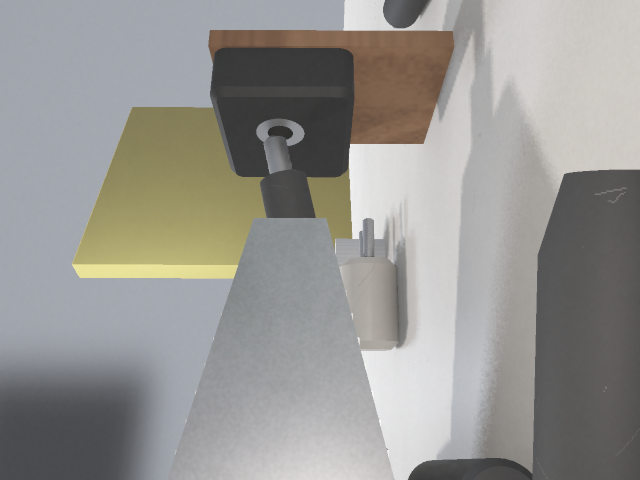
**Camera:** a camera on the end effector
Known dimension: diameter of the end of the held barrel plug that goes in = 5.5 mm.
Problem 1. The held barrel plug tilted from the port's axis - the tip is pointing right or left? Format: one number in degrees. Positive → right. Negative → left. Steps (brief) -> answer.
Tip at (274, 138)
10 mm back along its center line: (282, 176)
If it were straight, that would be at (272, 175)
The difference has a component of 9.8 px right
At about 4.29 px/mm, that's 9.8 / 4.29 = 2.3 mm
Its rear end leans asin(2.3 / 10) = 13° that way, so its tip points left
So: -13
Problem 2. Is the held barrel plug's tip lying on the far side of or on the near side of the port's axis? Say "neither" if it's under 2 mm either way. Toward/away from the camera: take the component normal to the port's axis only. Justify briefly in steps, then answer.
Tip at (274, 138), port at (280, 133)
Gap along the axis ≈ 1.7 mm
Pushed straight in, it lands at (274, 133)
Its miss has a component of 0.4 px to the far side
Scale that way ≈ 2.38 px/mm
Offset = 0.4 / 2.38 = 0.2 mm
So: neither
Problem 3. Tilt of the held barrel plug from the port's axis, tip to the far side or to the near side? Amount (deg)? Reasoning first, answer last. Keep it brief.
Tip at (274, 138)
10 mm back along its center line: (282, 176)
If it were straight, that would be at (272, 175)
The difference has a component of 2.0 px to the far side
At about 2.15 px/mm, that's 2.0 / 2.15 = 0.9 mm
Its rear end leans asin(0.9 / 10) = 5° that way, so its tip points to the near side
So: 5° to the near side
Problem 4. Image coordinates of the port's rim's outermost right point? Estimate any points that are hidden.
(293, 133)
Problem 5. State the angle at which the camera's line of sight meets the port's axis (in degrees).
56
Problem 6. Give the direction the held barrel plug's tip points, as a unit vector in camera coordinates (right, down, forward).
[-0.21, -0.94, 0.28]
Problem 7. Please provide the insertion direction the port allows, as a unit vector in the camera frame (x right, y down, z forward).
[0.01, -0.92, 0.39]
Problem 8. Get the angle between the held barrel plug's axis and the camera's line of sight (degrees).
62
